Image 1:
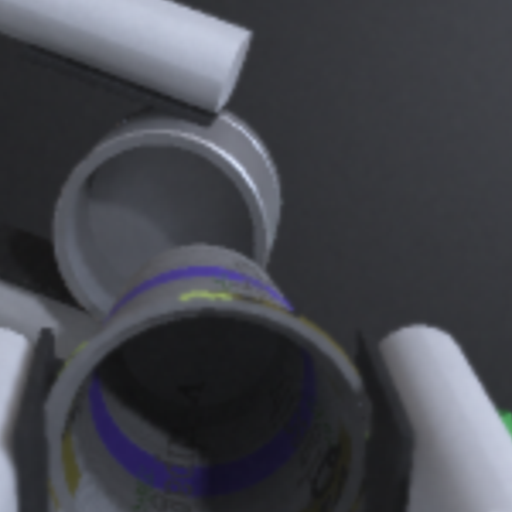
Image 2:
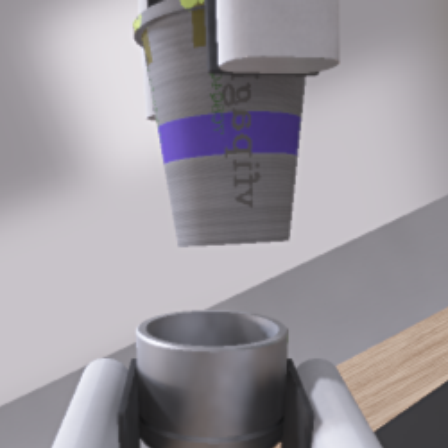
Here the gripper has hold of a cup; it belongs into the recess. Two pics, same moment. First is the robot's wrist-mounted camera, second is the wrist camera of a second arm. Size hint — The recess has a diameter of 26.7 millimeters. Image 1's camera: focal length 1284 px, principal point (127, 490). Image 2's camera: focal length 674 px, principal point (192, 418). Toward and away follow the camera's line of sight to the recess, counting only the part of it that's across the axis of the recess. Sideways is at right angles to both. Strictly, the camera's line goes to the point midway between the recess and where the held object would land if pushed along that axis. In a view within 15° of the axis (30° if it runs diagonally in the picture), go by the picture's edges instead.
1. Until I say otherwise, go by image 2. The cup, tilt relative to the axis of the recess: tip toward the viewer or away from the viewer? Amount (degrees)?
8° toward
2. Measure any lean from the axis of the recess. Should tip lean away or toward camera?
away
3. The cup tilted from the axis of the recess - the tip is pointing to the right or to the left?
right
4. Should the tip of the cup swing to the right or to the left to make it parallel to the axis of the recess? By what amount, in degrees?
3° left
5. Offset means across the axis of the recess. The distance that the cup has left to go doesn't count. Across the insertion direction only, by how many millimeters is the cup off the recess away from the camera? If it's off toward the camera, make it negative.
+9.6 mm
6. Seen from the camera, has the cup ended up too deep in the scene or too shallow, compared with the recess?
Too deep
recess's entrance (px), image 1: (159, 241)
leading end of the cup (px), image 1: (198, 329)
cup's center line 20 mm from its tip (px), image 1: (201, 386)
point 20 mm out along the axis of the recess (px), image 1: (134, 285)
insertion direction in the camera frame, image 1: [0.18, -0.45, 0.88]
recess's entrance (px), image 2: (212, 327)
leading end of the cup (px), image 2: (233, 243)
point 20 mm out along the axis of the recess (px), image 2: (213, 224)
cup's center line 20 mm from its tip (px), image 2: (229, 139)
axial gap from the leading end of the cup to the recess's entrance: 15.0 mm
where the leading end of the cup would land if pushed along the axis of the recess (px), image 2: (231, 315)
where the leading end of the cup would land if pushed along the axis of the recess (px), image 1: (211, 294)
